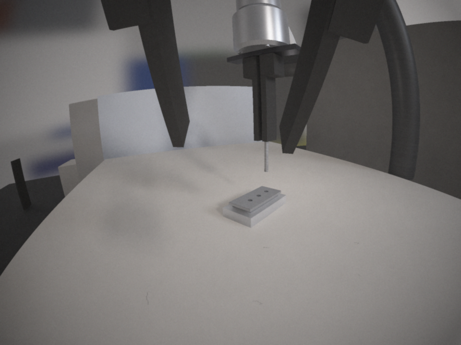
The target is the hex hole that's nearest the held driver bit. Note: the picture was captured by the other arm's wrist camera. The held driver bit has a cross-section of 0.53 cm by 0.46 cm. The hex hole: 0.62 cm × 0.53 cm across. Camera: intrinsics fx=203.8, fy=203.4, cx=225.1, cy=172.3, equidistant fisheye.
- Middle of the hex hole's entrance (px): [266, 191]
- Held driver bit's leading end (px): [266, 171]
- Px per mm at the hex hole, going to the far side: 0.3
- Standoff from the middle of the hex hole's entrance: 24.6 mm
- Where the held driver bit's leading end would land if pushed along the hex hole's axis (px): [265, 191]
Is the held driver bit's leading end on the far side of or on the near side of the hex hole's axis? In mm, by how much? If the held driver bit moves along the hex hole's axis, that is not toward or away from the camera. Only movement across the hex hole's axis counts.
Can't tell exactly from this view: probably between 4.0 mm to the near side and 10.0 mm to the far side. A closer look or another angle would help.
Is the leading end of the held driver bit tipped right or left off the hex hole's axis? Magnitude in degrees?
0 degrees
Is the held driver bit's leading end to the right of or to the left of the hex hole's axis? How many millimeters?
Left, 0.6 mm
